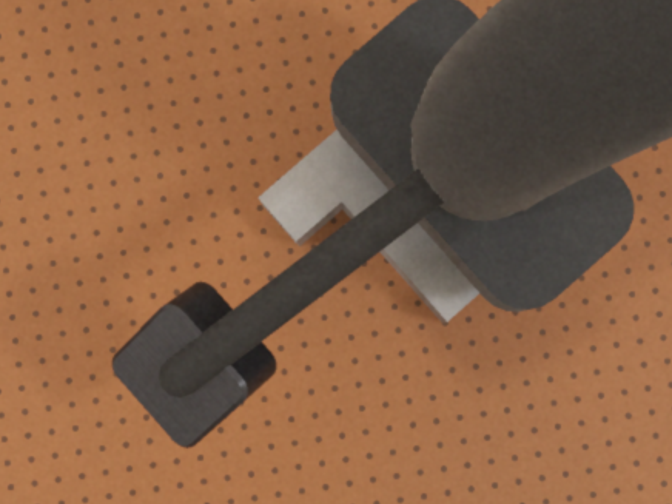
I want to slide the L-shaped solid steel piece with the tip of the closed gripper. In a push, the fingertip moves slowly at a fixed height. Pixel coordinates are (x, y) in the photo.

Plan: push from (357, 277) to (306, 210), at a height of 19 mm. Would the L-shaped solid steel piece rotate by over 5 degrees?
Yes.
